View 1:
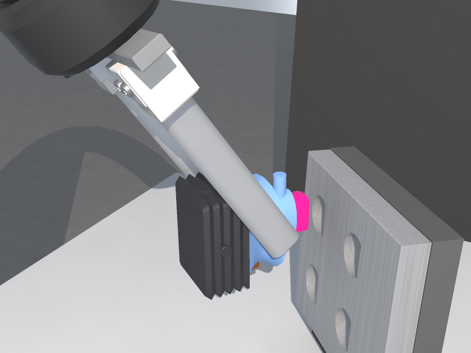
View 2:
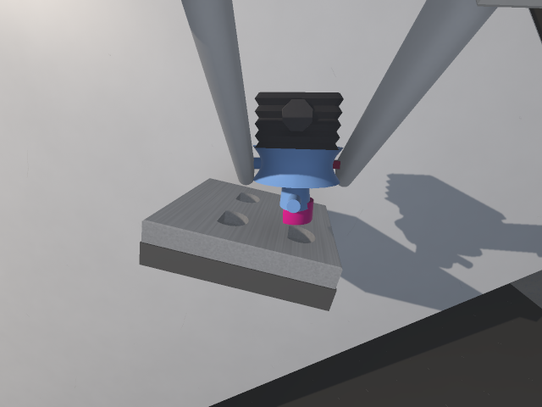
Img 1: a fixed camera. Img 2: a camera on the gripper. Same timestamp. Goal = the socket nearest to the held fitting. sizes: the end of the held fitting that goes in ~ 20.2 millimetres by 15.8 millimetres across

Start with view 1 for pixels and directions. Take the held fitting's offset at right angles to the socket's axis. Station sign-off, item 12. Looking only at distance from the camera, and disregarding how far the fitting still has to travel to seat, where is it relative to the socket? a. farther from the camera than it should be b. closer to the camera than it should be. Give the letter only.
b
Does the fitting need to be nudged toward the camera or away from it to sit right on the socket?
Away from it
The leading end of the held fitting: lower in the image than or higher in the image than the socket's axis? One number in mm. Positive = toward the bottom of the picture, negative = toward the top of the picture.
-3
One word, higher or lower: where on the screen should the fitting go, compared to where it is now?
lower
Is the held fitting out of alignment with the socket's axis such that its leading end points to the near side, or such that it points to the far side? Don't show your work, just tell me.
far side
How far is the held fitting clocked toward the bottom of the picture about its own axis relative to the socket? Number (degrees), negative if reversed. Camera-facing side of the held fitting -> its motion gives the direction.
1
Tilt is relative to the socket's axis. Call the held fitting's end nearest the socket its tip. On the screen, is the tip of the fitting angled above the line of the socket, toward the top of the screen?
Yes
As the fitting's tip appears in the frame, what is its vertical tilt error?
Tip tilted up
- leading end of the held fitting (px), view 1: (303, 210)
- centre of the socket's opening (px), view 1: (319, 215)
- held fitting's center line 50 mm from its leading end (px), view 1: (212, 233)
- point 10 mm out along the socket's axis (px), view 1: (301, 217)
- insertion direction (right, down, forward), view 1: [0.96, -0.07, 0.25]
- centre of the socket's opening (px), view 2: (298, 234)
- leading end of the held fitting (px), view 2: (294, 219)
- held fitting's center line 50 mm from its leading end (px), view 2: (298, 124)
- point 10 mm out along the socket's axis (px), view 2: (302, 219)
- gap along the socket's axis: 12 mm
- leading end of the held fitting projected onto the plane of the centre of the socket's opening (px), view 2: (289, 237)
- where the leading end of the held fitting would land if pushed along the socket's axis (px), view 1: (324, 208)
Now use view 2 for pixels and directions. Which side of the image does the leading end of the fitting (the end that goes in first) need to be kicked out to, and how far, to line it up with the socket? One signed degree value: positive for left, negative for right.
11°
